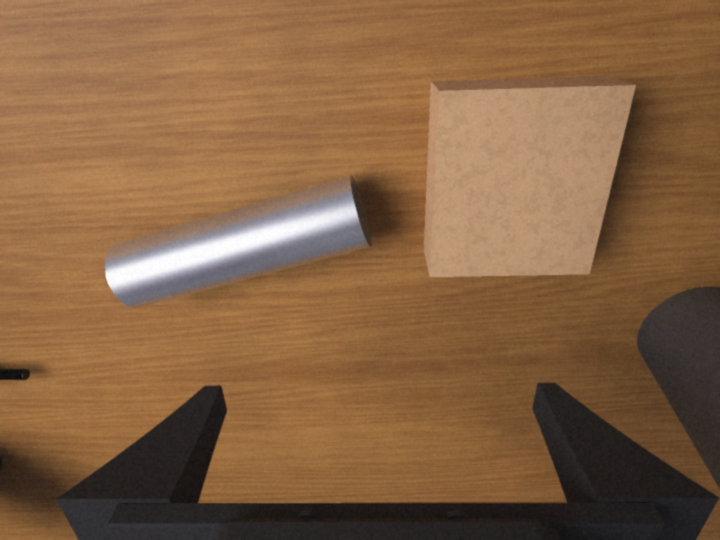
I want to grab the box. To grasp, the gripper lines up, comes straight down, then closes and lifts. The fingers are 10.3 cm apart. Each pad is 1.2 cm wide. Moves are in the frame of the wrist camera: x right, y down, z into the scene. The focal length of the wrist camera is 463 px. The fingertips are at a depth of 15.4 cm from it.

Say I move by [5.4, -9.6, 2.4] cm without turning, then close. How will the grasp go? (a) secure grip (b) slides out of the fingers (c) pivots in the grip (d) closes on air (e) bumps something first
a
